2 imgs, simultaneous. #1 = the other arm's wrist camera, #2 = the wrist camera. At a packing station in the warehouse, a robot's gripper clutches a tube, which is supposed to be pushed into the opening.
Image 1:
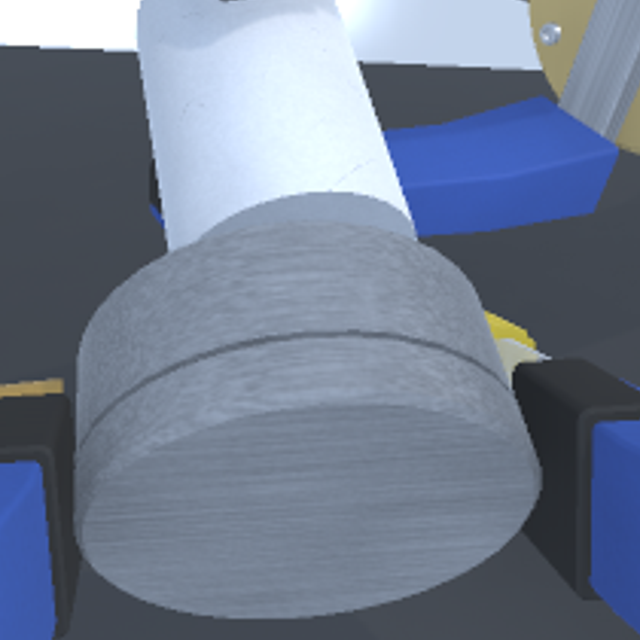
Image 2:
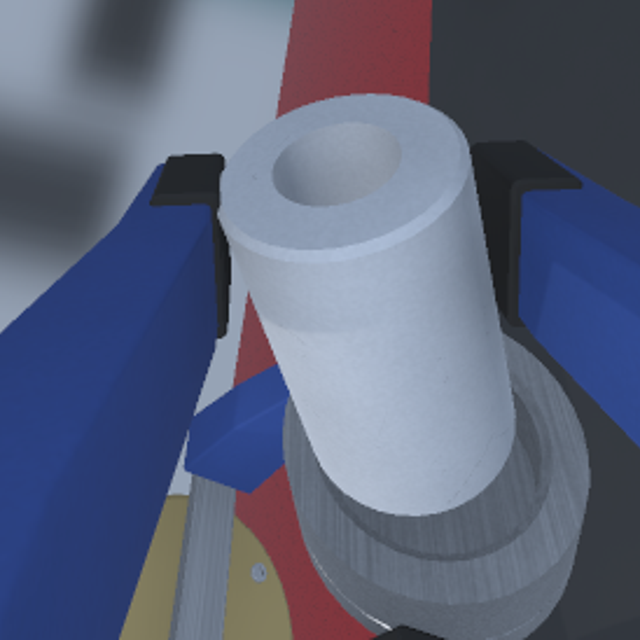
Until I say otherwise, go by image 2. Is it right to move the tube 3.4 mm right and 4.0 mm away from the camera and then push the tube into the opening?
No. Swing the tube's back end 8° right and 3° toward the camera, pivoting on its leading end. Then make that move, and push it straight in.
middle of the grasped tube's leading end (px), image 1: (295, 270)
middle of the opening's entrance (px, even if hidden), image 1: (280, 364)
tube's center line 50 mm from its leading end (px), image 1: (237, 33)
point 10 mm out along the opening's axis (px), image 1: (271, 308)
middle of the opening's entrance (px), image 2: (427, 431)
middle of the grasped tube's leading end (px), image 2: (407, 409)
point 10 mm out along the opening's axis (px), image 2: (427, 400)
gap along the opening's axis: 13.6 mm
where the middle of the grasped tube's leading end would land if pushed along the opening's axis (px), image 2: (409, 451)
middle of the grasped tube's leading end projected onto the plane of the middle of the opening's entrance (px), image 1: (310, 346)
